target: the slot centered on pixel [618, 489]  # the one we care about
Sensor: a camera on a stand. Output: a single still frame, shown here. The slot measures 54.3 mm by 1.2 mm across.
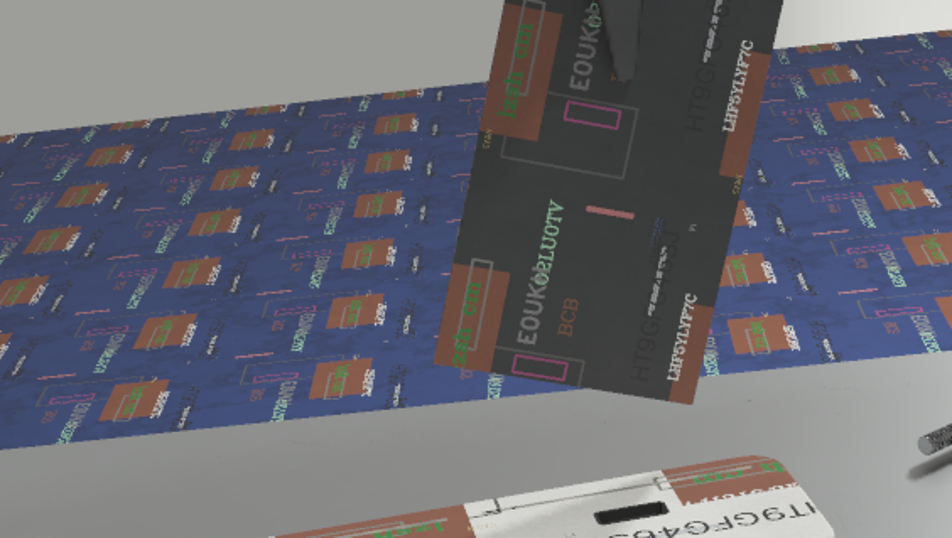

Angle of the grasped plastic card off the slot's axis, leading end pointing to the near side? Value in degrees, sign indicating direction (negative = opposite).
9
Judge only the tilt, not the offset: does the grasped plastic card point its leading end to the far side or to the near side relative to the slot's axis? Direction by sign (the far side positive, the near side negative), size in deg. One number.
-9
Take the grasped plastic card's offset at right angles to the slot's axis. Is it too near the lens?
No
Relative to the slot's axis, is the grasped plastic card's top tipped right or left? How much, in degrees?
18 degrees right
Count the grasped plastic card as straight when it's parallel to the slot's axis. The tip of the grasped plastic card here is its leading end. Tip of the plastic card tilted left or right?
Left
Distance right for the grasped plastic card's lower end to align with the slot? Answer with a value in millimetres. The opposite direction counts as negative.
8.4
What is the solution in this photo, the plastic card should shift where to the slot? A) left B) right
B
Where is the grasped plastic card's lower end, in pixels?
(564, 384)
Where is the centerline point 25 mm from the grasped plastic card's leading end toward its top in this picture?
(589, 263)
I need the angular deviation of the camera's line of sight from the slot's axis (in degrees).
66
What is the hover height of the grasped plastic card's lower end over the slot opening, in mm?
16.3
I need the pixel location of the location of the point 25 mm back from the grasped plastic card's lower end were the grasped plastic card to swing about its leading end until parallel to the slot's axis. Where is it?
(550, 266)
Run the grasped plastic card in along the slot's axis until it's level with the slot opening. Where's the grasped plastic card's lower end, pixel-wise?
(572, 459)
